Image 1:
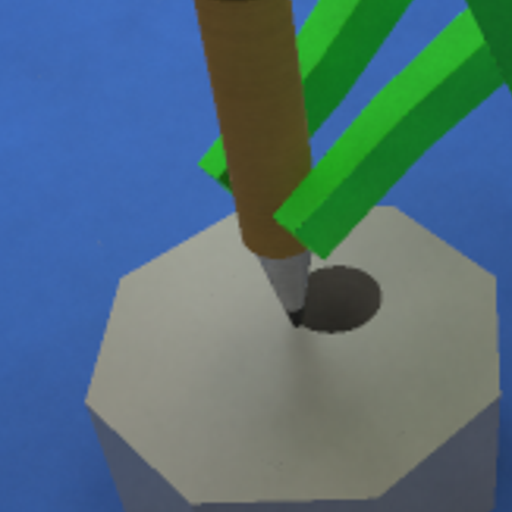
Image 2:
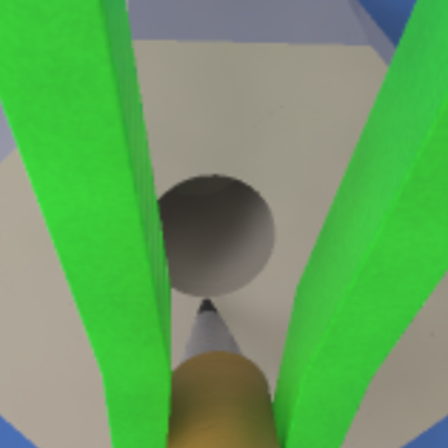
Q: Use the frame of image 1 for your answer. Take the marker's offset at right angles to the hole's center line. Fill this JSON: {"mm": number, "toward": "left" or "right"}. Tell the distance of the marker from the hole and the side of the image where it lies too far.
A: {"mm": 8, "toward": "left"}
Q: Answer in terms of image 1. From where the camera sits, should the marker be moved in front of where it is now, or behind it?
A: behind
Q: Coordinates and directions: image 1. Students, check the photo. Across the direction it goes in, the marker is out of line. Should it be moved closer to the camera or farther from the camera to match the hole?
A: Farther
